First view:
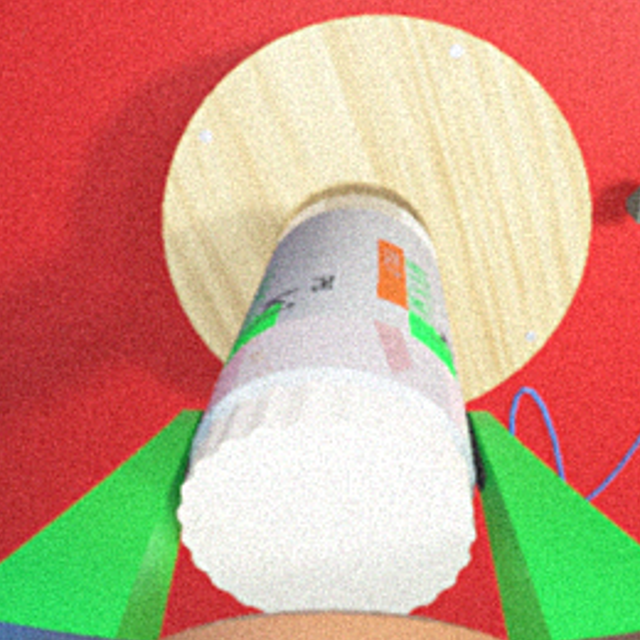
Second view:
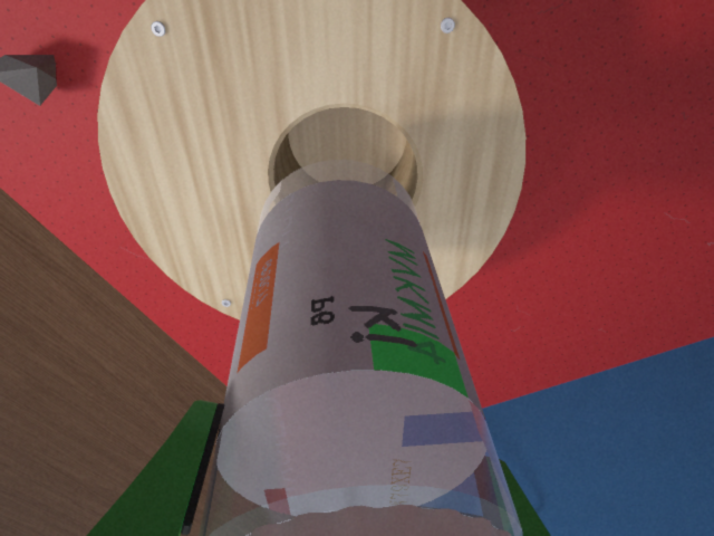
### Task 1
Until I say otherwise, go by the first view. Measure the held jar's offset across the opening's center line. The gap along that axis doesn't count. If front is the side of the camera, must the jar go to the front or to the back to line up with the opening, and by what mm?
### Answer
To the back, 5.8 mm.
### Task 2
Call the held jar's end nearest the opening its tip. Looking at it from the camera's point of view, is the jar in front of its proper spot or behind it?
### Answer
front
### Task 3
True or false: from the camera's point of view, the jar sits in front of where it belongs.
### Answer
True
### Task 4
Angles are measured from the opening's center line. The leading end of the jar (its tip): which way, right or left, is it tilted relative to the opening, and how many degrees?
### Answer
Right, 4°
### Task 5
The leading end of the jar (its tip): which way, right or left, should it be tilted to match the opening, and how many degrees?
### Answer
Left, 4°
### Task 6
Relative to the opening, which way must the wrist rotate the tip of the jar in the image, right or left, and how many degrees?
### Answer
Left, 4 degrees
